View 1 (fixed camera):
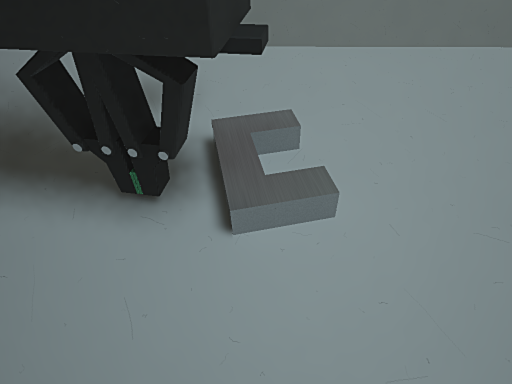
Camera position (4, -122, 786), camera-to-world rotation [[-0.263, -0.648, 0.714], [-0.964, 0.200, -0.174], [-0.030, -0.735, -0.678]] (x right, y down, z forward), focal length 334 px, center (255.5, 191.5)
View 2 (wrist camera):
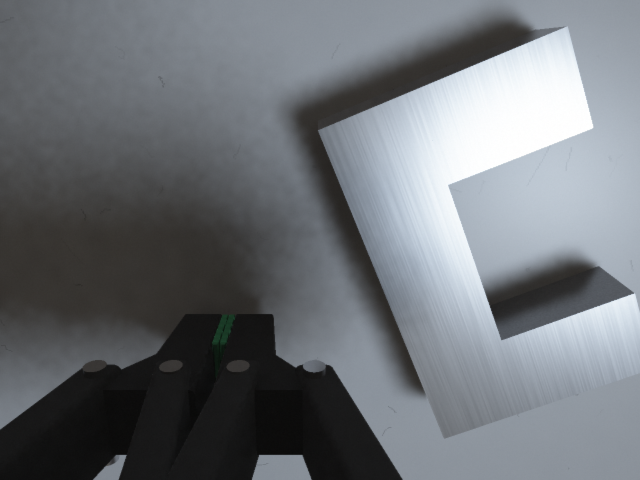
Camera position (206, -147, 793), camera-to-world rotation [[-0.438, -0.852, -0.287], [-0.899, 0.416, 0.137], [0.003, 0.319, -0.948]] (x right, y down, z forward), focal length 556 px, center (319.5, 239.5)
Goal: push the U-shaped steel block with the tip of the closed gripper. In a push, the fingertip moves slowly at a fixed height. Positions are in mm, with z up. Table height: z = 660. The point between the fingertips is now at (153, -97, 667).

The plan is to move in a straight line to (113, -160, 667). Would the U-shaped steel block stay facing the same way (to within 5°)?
No

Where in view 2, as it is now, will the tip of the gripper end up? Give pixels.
(519, 369)

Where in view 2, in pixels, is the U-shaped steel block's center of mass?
(469, 252)

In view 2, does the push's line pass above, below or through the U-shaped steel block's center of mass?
Below it

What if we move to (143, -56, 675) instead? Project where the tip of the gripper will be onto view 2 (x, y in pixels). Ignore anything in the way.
(101, 452)
